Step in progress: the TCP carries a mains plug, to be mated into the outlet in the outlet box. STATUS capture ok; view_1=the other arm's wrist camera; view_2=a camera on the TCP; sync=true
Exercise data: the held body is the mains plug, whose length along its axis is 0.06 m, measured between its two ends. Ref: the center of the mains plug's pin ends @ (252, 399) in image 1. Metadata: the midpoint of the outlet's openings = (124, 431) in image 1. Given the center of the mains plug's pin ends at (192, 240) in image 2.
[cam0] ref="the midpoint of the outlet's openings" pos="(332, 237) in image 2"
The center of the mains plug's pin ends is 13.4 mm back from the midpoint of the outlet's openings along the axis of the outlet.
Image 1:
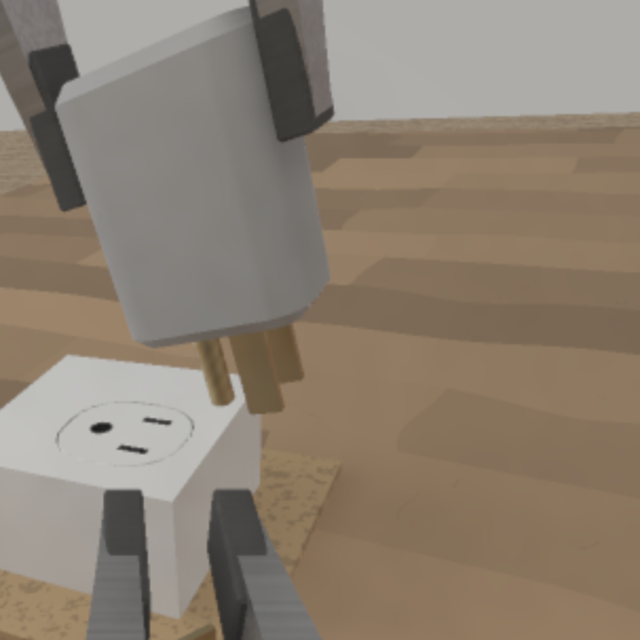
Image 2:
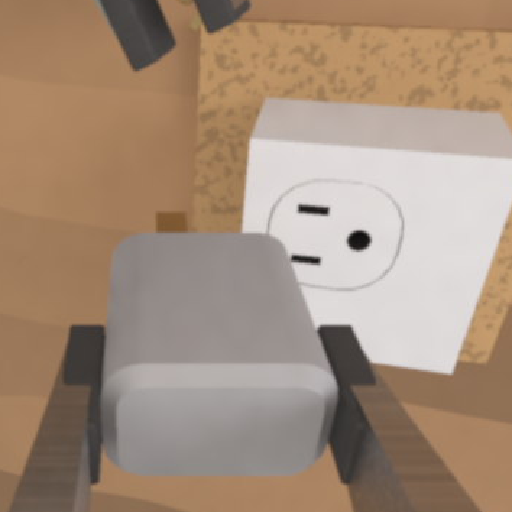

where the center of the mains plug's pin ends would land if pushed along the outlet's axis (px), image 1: (251, 458)
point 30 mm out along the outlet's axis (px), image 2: (327, 308)
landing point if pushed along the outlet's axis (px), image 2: (204, 214)
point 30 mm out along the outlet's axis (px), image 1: (110, 299)

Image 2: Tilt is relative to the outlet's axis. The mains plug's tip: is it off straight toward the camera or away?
Away, by 1.9°.
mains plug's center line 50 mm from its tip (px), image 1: (178, 118)

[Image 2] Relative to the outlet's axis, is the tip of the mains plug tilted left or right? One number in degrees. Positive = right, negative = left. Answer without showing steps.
-14.6

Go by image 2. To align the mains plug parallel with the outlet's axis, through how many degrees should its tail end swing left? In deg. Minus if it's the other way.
14.6
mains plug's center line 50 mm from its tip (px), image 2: (212, 387)

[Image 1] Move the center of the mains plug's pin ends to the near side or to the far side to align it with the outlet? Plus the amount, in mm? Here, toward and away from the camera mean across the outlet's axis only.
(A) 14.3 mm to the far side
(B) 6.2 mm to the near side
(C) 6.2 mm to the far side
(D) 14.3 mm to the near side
A

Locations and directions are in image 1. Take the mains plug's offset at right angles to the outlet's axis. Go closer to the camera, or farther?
Farther.
